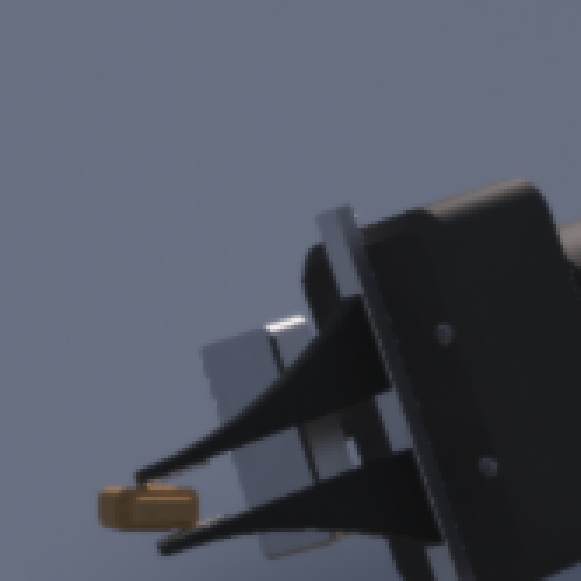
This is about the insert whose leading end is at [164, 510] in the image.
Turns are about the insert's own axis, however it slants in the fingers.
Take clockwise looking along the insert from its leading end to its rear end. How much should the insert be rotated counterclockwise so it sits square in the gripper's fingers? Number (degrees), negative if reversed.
18
